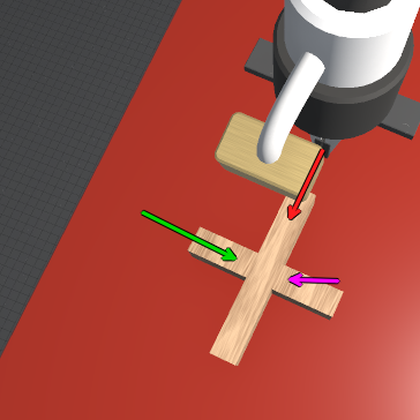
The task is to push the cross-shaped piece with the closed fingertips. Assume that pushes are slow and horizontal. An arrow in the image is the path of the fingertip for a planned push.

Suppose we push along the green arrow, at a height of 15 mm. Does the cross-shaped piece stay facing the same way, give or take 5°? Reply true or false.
true
